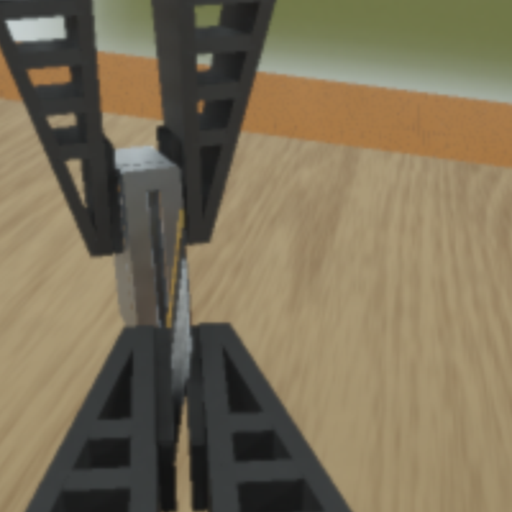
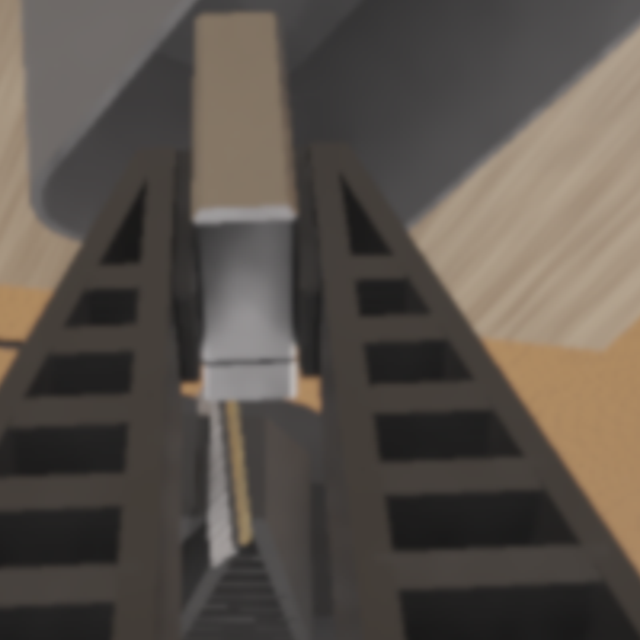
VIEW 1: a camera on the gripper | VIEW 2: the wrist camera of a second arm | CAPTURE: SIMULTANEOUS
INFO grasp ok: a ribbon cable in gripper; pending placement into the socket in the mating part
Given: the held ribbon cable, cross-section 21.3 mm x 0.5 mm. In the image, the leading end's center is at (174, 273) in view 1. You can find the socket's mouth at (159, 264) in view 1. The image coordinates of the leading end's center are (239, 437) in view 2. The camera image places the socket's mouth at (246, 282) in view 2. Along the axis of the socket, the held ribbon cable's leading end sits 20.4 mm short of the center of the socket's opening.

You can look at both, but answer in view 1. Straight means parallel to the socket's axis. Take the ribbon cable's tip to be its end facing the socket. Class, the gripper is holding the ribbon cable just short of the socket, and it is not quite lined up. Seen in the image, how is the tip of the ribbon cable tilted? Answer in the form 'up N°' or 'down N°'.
up 25°
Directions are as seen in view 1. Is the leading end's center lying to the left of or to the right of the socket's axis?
Left
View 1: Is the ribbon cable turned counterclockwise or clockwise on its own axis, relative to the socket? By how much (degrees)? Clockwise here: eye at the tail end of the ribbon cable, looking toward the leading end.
Clockwise, 7°
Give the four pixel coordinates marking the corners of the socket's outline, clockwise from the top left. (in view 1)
(148, 192), (158, 191), (170, 332), (160, 334)
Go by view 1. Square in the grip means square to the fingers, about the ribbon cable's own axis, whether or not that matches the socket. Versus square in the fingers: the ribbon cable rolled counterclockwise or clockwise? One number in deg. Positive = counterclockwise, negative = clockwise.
-7
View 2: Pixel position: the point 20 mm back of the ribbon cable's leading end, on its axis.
(212, 470)
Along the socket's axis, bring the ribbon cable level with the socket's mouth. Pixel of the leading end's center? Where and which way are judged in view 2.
(233, 313)
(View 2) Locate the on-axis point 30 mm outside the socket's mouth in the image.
(252, 458)
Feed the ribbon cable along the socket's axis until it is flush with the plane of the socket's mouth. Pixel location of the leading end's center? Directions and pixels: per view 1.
(148, 239)
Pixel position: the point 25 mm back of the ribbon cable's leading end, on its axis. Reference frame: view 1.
(180, 416)
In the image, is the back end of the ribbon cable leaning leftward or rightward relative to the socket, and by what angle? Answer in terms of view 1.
Leftward, 9°
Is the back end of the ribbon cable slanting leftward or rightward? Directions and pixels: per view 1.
It slants leftward.
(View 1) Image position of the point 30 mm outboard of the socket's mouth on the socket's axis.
(203, 322)
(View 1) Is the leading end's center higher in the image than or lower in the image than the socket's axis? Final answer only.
Higher
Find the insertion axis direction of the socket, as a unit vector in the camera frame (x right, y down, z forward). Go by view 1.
[-0.23, -0.26, 0.94]
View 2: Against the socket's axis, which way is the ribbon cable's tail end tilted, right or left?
Left
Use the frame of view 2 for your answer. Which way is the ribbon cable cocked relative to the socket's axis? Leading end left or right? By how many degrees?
Right, 10°
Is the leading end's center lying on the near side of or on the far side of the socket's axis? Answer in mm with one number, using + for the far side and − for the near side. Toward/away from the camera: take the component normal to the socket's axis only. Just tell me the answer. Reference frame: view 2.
-4.0
